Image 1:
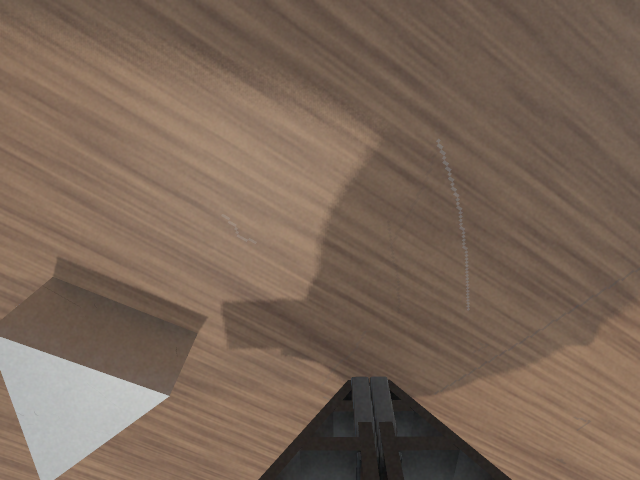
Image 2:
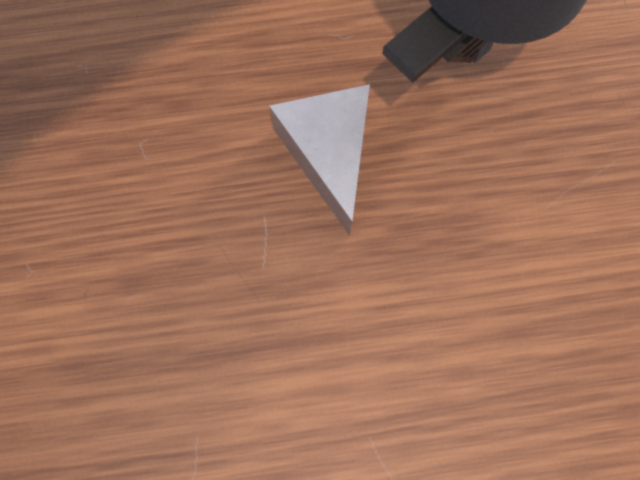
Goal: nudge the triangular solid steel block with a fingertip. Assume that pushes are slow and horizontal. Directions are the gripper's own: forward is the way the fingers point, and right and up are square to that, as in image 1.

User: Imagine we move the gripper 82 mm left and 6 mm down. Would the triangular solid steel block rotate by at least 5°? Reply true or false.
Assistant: true
